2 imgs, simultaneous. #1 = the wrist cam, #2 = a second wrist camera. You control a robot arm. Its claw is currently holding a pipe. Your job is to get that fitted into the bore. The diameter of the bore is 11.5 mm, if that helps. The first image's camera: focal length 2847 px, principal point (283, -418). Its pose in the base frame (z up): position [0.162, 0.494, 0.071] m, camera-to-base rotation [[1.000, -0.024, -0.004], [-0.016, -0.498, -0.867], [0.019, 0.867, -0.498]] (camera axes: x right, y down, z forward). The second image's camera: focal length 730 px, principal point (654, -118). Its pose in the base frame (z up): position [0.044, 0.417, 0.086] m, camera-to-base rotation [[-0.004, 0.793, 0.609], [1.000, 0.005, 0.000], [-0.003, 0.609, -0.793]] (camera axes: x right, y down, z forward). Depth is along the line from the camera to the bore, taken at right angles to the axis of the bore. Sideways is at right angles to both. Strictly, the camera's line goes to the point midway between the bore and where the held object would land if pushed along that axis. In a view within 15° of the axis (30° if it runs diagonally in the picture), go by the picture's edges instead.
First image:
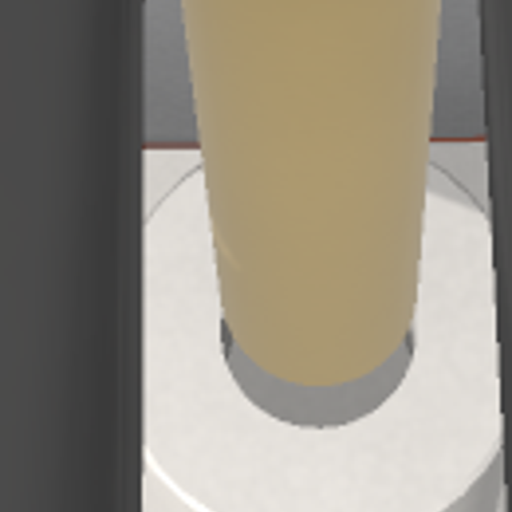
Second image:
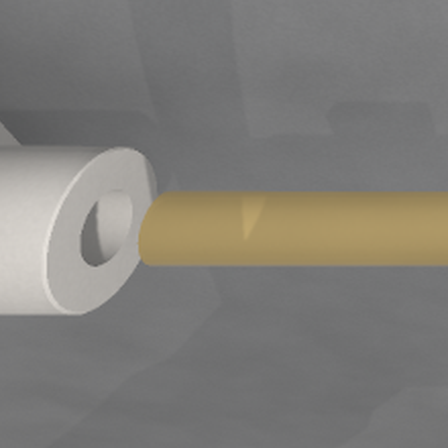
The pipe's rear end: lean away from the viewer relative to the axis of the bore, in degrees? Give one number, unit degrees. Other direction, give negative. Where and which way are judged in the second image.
0
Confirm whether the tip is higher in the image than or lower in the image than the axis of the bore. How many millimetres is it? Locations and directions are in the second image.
0.0 mm
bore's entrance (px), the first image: (318, 329)
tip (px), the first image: (318, 286)
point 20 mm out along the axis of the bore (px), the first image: (316, 226)
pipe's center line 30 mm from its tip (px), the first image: (314, 103)
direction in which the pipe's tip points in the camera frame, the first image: [0.02, 0.50, 0.87]
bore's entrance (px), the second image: (107, 226)
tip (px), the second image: (161, 227)
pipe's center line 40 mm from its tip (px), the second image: (404, 227)
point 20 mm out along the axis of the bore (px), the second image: (228, 227)
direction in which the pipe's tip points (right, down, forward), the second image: [-1.00, 0.00, 0.00]
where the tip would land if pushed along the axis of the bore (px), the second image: (107, 227)
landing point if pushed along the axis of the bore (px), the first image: (319, 329)
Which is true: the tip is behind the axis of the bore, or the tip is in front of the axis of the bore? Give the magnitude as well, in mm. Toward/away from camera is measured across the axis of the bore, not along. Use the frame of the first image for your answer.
0.0 mm
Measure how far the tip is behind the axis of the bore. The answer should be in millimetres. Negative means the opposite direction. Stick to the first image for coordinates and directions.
0.0
